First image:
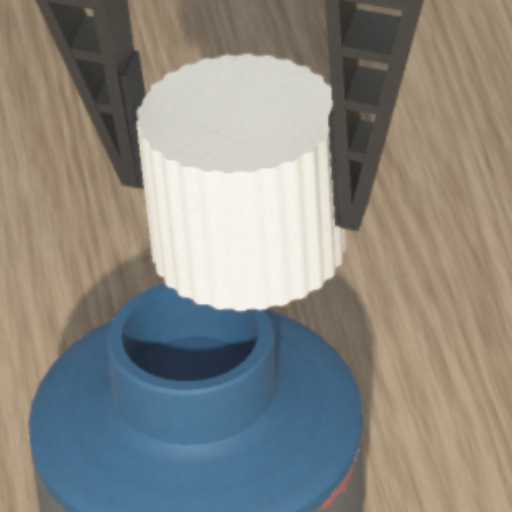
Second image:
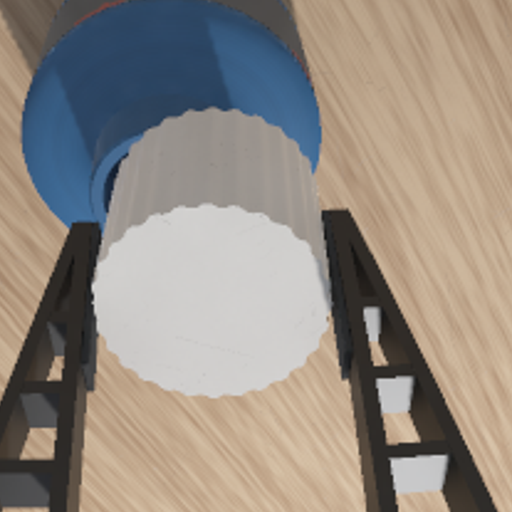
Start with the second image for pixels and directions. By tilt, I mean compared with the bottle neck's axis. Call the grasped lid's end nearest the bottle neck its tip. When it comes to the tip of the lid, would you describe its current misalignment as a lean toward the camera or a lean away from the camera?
Away
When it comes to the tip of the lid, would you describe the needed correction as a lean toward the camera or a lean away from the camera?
Toward
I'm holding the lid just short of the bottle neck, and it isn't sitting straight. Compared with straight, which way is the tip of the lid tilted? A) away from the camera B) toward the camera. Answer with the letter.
A
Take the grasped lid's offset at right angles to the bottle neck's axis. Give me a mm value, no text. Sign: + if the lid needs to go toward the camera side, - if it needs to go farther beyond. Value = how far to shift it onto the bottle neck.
-10.0
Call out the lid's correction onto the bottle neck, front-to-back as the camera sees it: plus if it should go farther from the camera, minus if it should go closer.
+10.0 mm
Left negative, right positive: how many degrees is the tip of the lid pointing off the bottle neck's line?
2°
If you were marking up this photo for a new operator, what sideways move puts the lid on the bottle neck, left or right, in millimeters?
Left, 8.9 mm
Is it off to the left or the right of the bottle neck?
right
